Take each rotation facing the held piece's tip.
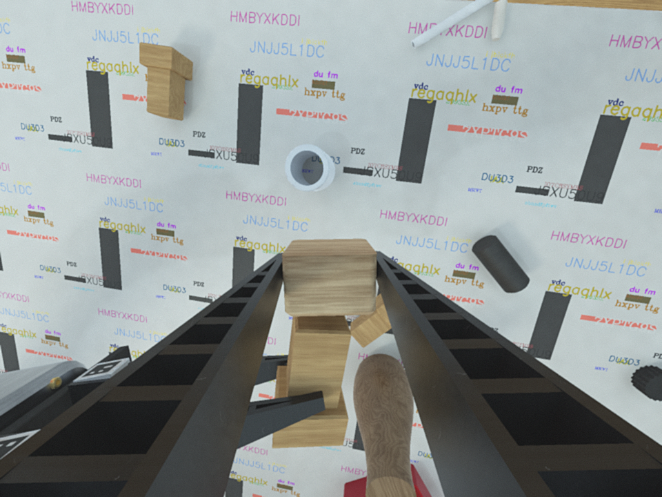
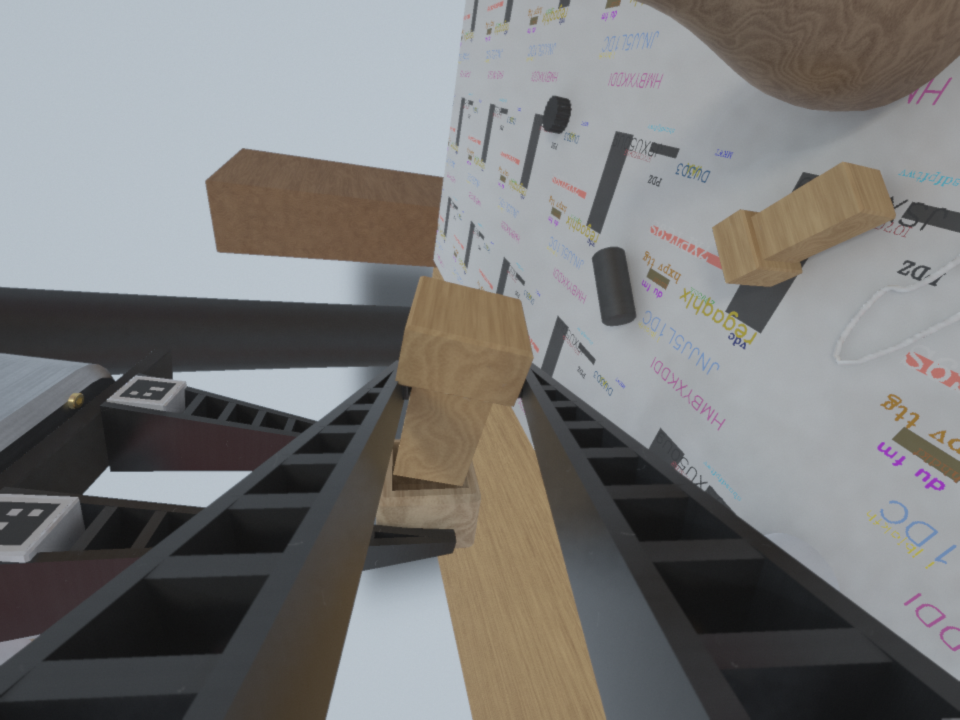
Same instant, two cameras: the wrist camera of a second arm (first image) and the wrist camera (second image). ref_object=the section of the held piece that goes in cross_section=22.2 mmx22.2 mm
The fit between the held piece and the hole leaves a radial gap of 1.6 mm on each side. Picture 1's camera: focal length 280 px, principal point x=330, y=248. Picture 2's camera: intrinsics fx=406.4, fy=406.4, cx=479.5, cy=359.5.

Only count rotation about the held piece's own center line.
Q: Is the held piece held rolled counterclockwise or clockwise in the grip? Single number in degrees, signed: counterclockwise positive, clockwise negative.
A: 2
